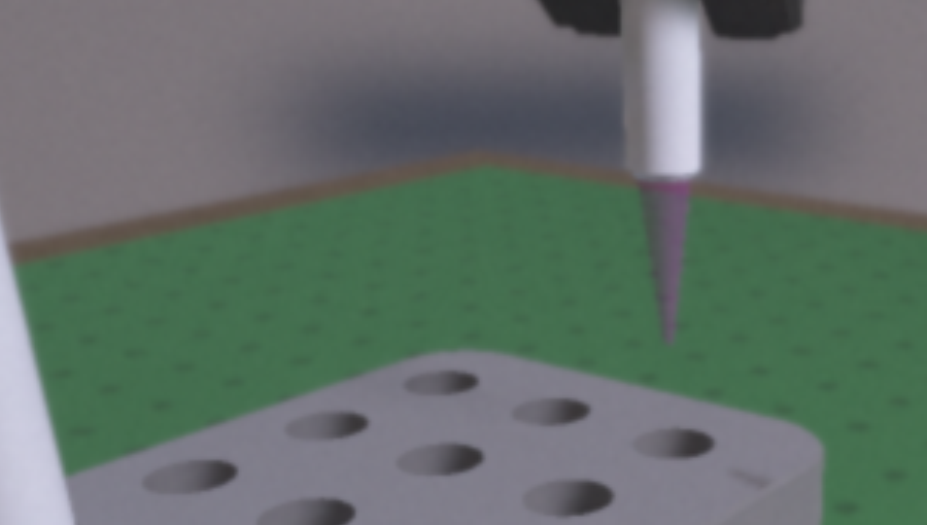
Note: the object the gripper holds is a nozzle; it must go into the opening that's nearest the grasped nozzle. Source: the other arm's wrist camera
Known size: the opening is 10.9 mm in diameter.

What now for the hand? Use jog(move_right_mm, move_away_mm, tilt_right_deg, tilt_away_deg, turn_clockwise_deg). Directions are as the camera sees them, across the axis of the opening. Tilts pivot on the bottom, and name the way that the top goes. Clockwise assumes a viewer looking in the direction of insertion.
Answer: jog(0.4, 0.7, 0, 0, 0)
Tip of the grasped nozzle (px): (668, 343)
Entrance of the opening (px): (673, 443)
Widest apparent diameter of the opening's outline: 83 px
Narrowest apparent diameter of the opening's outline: 31 px
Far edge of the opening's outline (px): (673, 428)
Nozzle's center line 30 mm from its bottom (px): (661, 91)
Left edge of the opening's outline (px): (632, 444)
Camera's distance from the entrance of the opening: 17.5 cm
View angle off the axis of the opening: 68°
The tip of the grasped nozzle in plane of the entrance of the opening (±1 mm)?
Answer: No
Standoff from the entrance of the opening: 13.7 mm
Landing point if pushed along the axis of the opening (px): (670, 445)
